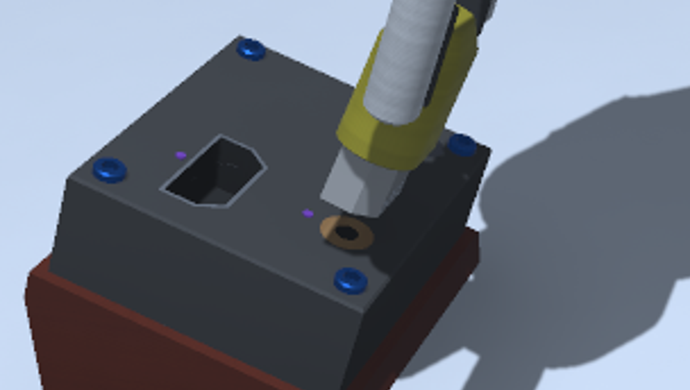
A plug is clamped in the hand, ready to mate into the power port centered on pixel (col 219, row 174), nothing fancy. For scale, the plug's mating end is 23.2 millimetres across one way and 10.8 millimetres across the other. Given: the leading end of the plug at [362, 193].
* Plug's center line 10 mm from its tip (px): [382, 148]
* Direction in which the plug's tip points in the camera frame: [-0.42, 0.85, 0.32]
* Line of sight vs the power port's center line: 56°
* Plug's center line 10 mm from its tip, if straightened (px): [375, 151]
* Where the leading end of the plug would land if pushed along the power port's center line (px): [351, 230]

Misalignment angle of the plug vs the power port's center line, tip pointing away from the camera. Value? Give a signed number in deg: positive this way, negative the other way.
-11

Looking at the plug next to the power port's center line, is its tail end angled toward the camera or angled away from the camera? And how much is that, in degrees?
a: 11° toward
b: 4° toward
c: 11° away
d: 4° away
c

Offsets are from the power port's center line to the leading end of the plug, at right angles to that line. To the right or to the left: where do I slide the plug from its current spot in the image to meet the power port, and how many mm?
To the left, 27.2 mm

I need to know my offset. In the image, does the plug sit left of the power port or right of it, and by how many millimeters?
Right of it, 27.2 mm

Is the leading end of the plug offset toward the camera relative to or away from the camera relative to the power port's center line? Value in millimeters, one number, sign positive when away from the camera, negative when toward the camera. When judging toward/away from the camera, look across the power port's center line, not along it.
-6.9

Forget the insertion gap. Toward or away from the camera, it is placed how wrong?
Too much toward the camera

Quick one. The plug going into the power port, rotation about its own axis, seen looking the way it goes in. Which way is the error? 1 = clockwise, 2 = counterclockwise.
2

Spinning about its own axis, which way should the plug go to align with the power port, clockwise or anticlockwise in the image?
It should go clockwise.
